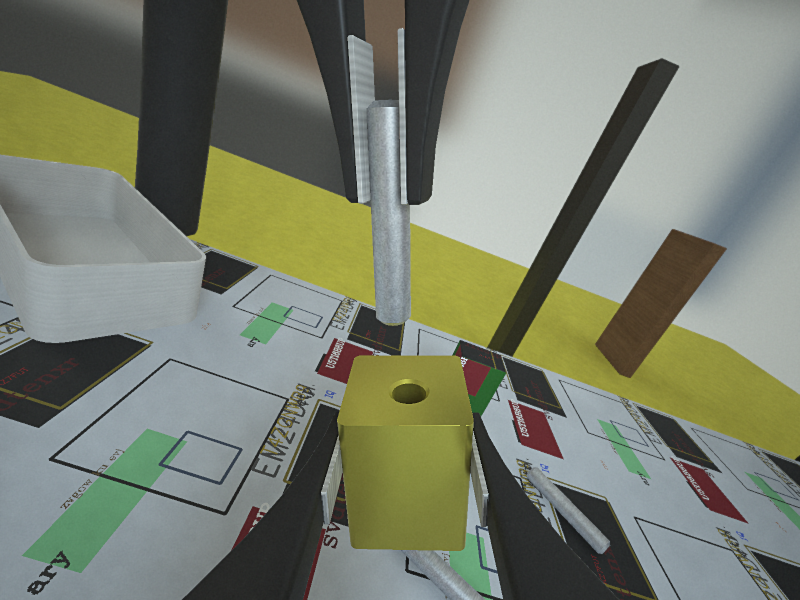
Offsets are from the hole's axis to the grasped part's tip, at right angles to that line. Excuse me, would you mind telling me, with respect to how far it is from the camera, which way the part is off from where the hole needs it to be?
Too far from the camera
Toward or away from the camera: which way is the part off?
Away from the camera
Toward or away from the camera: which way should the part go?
Toward the camera
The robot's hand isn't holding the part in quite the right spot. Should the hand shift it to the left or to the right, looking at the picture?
It should shift it to the right.
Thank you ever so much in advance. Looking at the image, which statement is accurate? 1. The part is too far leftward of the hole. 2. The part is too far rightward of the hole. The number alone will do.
1
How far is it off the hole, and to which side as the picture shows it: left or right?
4.0 mm to the left
